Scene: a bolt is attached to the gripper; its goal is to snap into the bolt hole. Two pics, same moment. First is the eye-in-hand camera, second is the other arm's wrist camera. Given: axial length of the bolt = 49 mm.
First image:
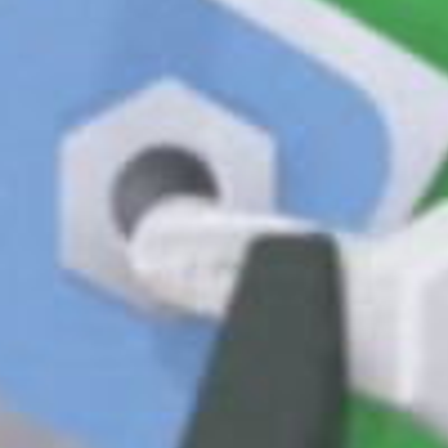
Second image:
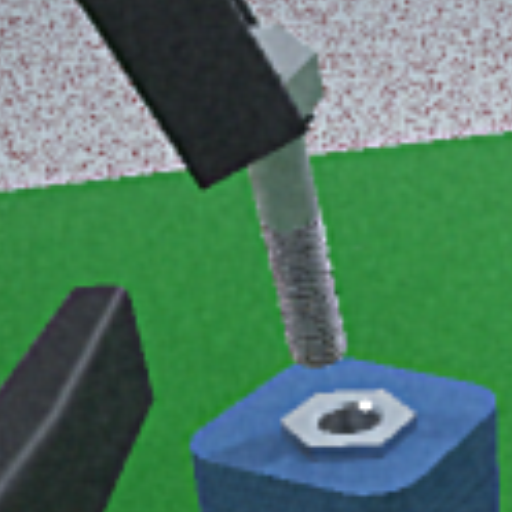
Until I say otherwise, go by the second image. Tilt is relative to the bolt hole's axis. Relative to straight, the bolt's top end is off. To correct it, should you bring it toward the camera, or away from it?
away

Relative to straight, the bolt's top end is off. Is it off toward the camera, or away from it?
toward

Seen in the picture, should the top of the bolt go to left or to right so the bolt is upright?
right

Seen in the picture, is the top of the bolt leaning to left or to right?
left
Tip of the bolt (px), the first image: (179,248)
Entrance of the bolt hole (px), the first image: (166,200)
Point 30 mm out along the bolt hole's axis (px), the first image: (200,212)
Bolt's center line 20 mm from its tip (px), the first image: (289,278)
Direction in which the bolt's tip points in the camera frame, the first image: [-0.53, -0.17, 0.83]
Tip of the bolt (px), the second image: (318,350)
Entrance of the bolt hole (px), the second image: (348,417)
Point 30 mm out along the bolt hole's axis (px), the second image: (331,225)
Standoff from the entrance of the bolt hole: 11.1 mm
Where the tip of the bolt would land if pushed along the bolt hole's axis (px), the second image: (325,419)
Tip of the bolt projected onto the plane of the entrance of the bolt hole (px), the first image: (168,242)

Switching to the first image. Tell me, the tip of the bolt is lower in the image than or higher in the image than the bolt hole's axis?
Lower

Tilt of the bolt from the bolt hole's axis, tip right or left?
Left

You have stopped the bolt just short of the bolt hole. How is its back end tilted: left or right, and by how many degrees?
Right, 17°
